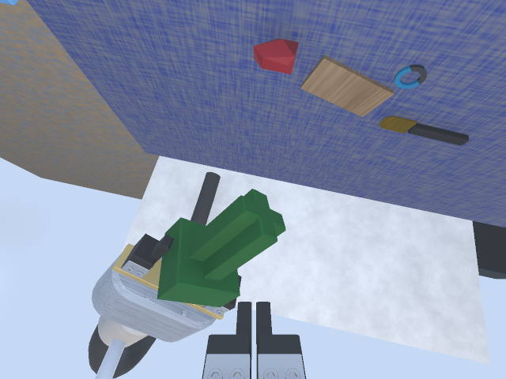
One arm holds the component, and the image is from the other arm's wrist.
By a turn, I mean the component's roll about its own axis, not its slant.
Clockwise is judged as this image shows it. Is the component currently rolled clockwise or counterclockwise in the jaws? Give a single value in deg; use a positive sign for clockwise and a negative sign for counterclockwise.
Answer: -17

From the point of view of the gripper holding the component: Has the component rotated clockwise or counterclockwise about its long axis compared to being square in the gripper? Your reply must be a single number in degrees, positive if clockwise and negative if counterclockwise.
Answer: 17

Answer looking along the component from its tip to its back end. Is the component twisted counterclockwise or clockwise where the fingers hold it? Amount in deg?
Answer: counterclockwise, 17°
